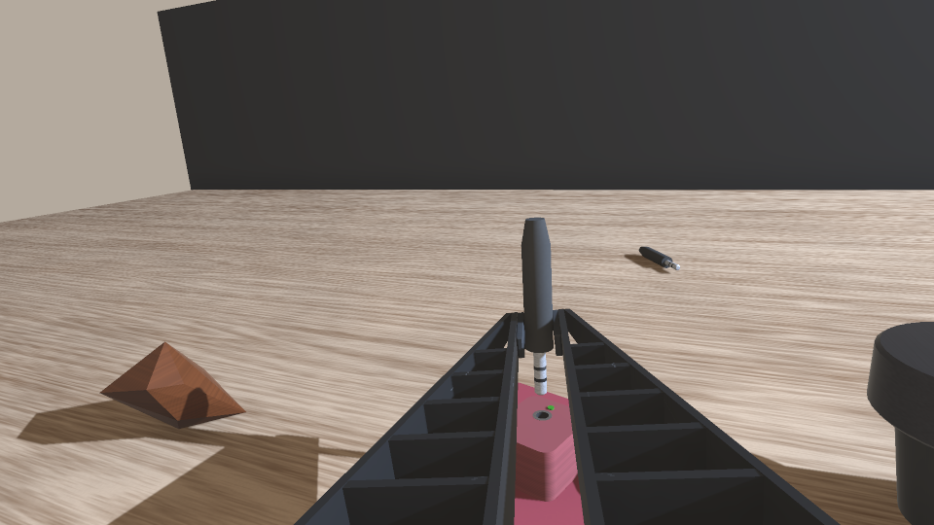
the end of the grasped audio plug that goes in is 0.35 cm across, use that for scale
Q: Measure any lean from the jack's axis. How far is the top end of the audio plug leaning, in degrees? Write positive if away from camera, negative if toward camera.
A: +2°
